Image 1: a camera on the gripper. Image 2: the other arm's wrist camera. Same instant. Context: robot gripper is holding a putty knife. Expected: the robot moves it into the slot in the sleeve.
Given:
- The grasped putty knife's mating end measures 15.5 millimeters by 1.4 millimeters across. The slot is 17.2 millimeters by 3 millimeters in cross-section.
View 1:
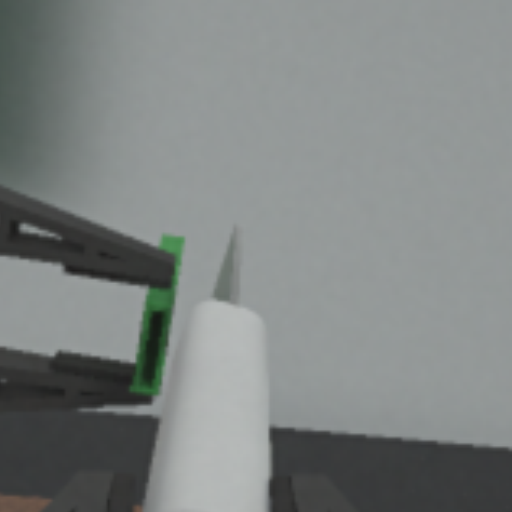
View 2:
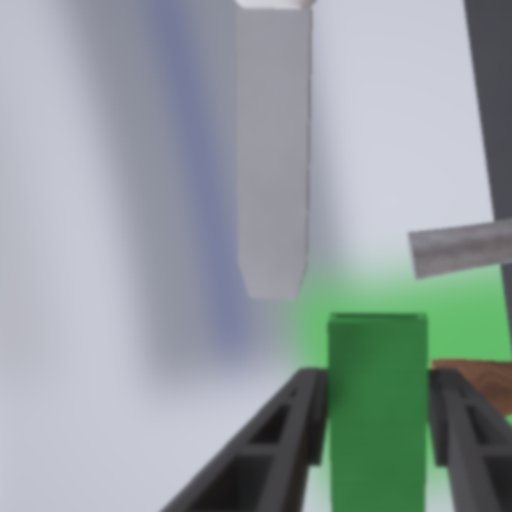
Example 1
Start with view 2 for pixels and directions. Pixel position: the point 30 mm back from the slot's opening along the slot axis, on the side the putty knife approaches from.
(377, 168)
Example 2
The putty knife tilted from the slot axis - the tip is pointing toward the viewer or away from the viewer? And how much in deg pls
away, 1 degree
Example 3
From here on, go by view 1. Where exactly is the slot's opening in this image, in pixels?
(152, 349)
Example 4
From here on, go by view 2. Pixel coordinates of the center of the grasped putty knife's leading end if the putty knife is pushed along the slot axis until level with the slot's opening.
(272, 300)
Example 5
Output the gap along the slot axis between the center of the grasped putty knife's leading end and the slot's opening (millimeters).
0.4 mm
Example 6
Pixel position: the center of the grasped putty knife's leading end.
(272, 298)
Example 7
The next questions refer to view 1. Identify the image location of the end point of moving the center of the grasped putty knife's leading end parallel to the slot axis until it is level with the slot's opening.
(228, 251)
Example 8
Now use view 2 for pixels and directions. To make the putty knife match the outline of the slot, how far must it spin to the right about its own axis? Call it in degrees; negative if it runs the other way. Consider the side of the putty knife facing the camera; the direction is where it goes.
9
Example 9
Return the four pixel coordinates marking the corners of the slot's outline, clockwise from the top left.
(336, 314), (419, 313), (420, 318), (335, 318)
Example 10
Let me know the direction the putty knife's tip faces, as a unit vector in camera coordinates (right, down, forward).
[-0.04, 0.97, 0.23]
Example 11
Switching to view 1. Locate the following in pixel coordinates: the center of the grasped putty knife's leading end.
(228, 251)
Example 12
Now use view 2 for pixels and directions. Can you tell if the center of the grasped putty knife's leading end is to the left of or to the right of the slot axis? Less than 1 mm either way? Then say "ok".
left
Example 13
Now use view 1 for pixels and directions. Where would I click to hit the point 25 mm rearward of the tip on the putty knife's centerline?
(225, 285)
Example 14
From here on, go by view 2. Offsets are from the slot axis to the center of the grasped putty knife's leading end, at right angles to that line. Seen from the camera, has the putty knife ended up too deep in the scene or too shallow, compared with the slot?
Too deep
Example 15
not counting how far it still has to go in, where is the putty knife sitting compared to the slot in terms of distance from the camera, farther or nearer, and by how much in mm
farther, 14.4 mm
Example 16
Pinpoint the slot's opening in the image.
(377, 316)
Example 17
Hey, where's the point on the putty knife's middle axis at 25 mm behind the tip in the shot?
(273, 187)
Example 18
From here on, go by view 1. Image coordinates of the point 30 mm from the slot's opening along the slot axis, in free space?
(142, 395)
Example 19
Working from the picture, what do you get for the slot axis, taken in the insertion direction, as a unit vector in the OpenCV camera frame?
[0.03, -0.24, 0.97]
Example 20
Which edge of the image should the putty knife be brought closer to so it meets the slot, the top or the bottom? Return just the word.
bottom
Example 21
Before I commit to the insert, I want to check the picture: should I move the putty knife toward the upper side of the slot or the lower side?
Move it toward the lower side in the picture.
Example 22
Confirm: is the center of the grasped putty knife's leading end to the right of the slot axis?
yes
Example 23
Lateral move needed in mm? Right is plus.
-15.9 mm
